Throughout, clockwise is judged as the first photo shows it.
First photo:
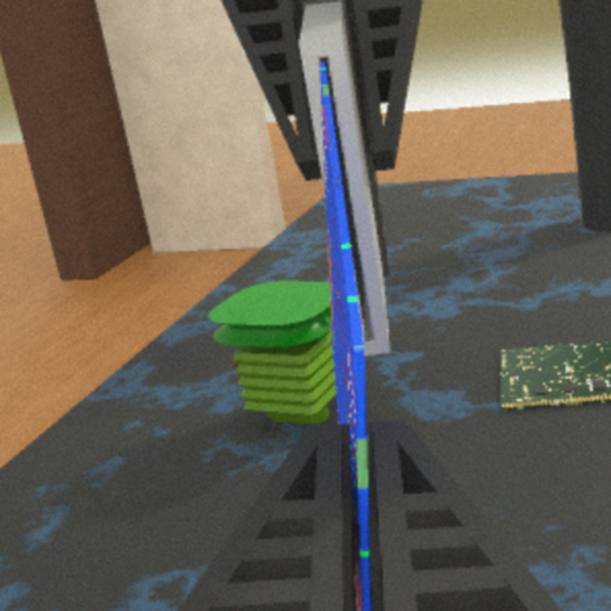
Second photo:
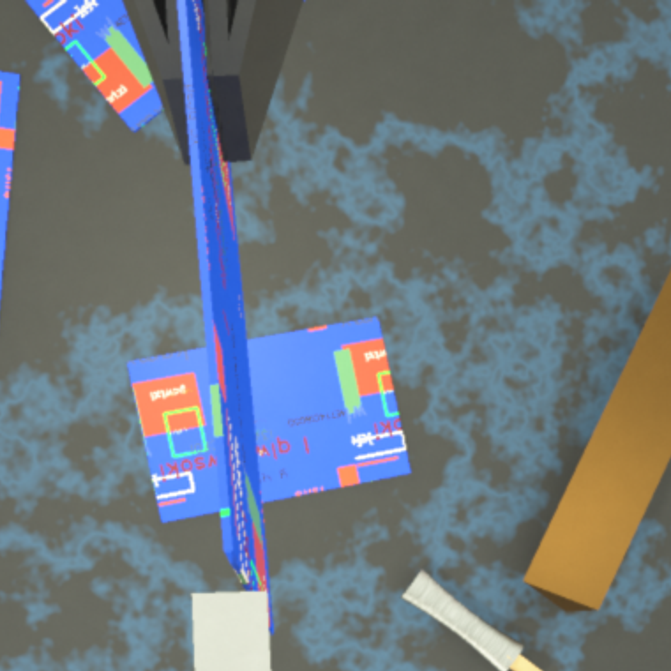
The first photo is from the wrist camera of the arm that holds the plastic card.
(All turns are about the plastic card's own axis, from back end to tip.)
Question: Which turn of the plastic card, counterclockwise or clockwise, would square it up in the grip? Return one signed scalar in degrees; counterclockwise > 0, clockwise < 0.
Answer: 0
